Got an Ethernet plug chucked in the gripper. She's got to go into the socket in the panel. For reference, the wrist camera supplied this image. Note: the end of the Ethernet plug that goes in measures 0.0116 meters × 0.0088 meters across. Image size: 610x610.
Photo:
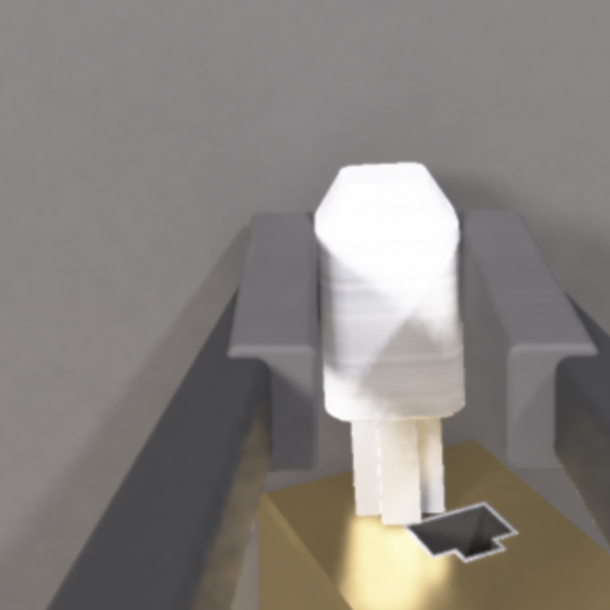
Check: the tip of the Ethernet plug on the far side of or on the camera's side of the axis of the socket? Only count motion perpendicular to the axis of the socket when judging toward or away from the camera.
far side
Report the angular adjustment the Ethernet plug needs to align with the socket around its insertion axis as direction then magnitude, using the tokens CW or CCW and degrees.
CCW 25
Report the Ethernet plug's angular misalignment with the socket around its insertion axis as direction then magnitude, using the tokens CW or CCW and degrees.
CW 25
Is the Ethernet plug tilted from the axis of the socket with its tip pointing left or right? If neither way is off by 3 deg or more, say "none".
none
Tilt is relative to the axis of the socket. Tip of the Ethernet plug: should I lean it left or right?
Left.
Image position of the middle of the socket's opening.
[459, 529]
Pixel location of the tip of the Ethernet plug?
[398, 500]
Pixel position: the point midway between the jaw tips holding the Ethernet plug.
[386, 257]
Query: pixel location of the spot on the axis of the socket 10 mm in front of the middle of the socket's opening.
[459, 457]
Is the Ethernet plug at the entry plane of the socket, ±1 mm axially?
yes
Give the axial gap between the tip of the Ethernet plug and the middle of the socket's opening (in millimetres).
0 mm
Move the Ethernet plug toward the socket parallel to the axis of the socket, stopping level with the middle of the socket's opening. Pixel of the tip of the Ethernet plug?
[398, 503]
